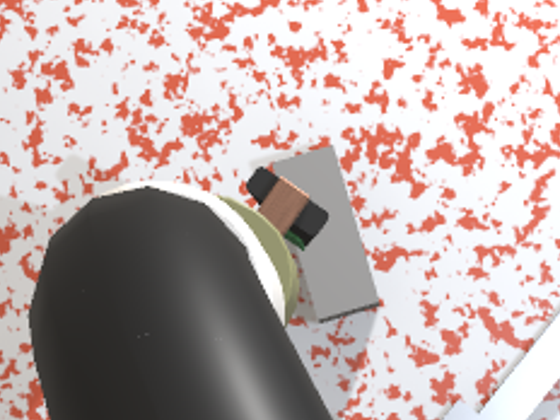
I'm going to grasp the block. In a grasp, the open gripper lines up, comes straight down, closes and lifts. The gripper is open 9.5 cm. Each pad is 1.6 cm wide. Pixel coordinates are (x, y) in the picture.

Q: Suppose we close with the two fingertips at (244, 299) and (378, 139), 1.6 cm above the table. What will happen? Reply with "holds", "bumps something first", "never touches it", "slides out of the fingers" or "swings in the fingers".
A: holds
